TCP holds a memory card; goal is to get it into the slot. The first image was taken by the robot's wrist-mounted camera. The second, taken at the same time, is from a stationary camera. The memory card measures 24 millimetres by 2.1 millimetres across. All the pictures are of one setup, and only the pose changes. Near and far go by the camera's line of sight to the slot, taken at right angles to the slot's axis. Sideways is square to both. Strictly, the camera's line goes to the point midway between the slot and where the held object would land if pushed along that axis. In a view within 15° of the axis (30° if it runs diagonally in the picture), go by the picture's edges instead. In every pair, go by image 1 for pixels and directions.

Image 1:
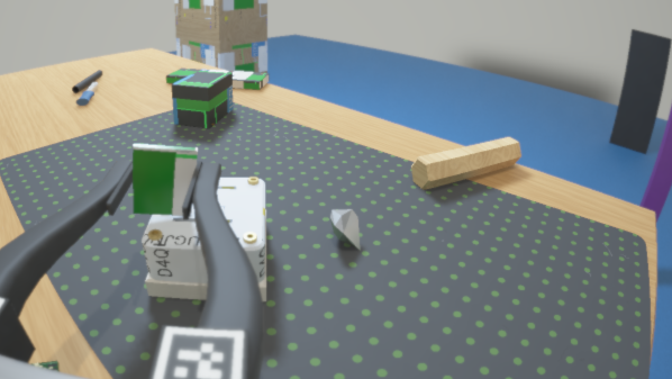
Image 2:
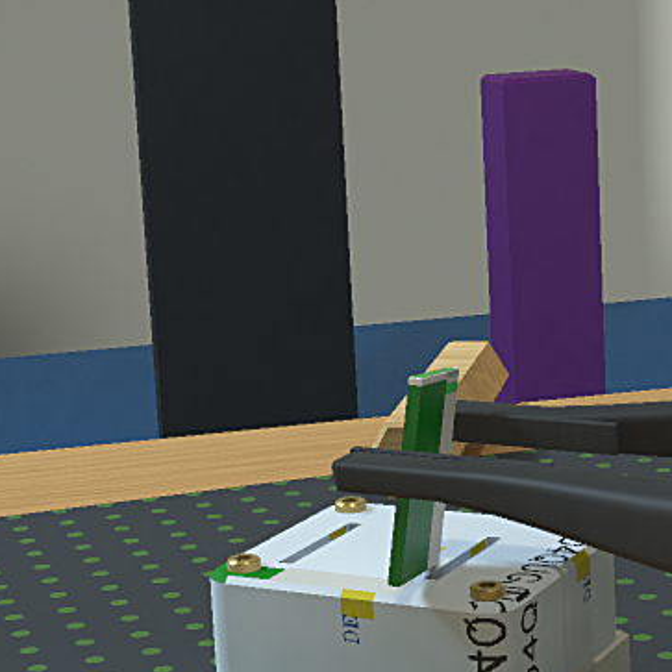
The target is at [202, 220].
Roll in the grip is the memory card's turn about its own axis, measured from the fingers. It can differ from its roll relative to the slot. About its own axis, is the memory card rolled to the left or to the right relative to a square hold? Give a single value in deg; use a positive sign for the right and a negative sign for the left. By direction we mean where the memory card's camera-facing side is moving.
12
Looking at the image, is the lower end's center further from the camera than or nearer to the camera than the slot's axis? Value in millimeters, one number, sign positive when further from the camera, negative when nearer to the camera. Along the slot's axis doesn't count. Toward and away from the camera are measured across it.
4.8
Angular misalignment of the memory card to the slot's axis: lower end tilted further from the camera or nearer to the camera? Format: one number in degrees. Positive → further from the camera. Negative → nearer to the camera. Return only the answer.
7
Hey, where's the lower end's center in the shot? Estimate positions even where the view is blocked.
[162, 213]

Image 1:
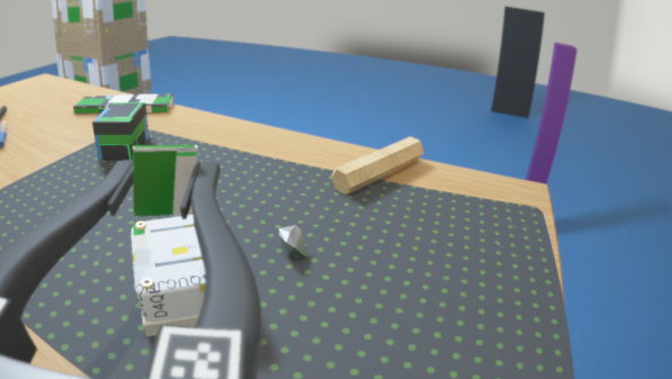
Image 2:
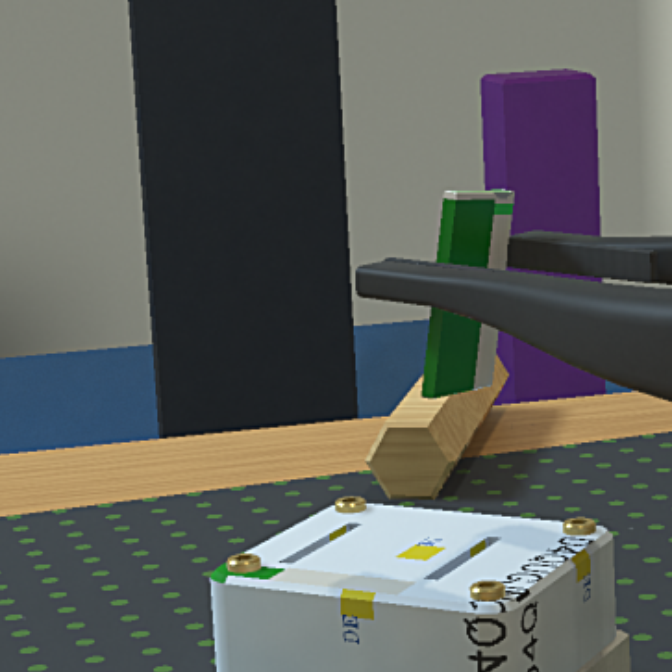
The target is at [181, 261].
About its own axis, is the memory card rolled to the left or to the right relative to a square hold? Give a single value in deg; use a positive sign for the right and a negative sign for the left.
21
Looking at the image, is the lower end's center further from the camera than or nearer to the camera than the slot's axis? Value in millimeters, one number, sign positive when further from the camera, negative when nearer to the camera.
-2.7
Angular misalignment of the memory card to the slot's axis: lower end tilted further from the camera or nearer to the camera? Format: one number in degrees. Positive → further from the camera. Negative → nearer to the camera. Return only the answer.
6
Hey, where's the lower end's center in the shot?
[162, 214]

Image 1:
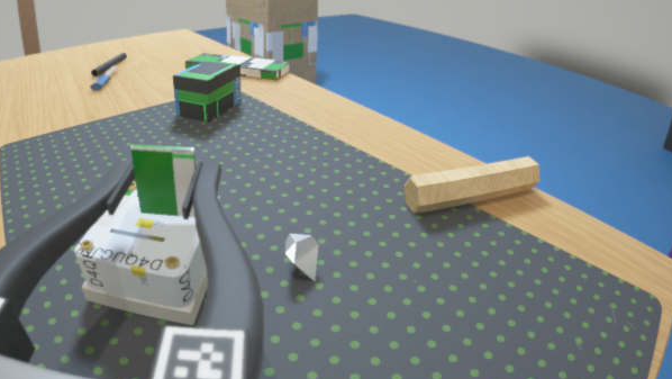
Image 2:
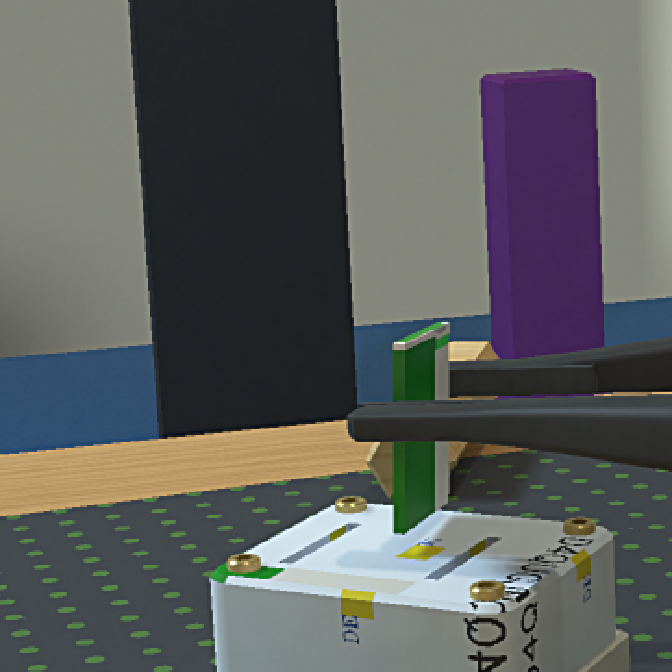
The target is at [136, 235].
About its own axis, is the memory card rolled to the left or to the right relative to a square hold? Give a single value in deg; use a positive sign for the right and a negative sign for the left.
0
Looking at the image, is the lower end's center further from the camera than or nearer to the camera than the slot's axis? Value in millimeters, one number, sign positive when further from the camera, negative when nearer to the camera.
6.1
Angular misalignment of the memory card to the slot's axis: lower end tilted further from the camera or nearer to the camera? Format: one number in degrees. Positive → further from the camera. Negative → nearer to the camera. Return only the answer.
3
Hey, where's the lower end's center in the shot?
[169, 214]
